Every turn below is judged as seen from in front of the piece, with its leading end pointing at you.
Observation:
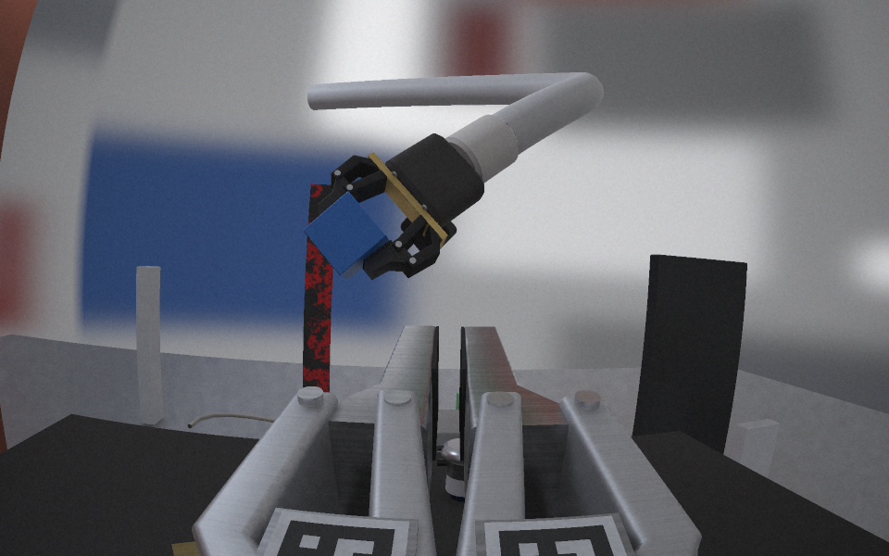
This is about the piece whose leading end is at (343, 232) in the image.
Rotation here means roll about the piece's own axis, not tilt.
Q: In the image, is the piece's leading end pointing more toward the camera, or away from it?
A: Toward
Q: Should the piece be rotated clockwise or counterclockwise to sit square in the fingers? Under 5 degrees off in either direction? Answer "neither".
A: neither
